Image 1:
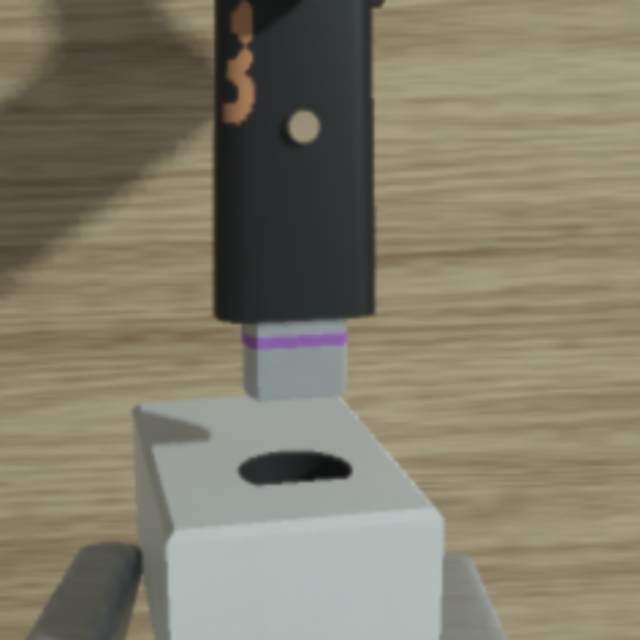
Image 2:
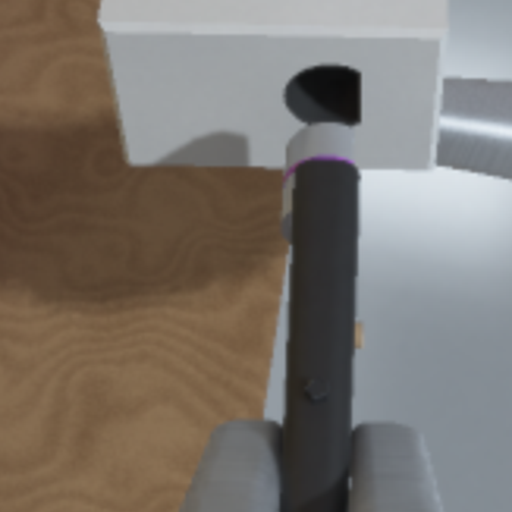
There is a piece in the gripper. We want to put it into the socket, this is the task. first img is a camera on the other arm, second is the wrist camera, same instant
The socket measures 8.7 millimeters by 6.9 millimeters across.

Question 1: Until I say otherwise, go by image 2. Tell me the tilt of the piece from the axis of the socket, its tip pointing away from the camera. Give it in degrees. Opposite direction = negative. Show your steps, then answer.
If it were straight, the piece would be seen about 50° from end-on
It's seen about 50° from end-on
Its tail end leans 50 - 50 = 0°
Final answer: 0

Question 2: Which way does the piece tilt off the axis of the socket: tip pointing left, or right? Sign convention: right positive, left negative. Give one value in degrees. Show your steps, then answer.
Tip at x=329, y=149
30 mm back along its center line: x=317, y=435
If it were straight, that would be at x=317, y=435
The difference has a component of 0.0 px right
At about 12.41 px/mm, that's 0.0 / 12.41 = 0.0 mm
Its tail end leans asin(0.0 / 30) = 0° that way
Final answer: 0
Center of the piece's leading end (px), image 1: x=294, y=391
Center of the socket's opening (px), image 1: x=295, y=469
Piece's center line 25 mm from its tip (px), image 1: x=293, y=58
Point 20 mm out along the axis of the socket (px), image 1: x=294, y=219
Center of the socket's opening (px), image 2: x=331, y=97
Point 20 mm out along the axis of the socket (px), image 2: x=324, y=267
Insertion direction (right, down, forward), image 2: [0.03, -0.81, 0.58]
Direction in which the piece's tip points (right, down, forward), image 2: [0.03, -0.81, 0.58]
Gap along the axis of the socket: 6.6 mm
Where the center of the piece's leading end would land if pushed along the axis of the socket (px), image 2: x=331, y=97
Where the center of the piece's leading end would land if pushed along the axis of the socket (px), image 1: x=295, y=469
